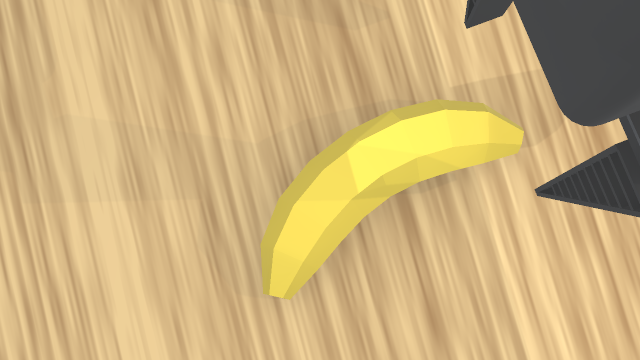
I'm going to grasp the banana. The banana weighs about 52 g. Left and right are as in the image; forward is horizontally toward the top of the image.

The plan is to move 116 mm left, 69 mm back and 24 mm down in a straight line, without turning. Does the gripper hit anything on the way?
No
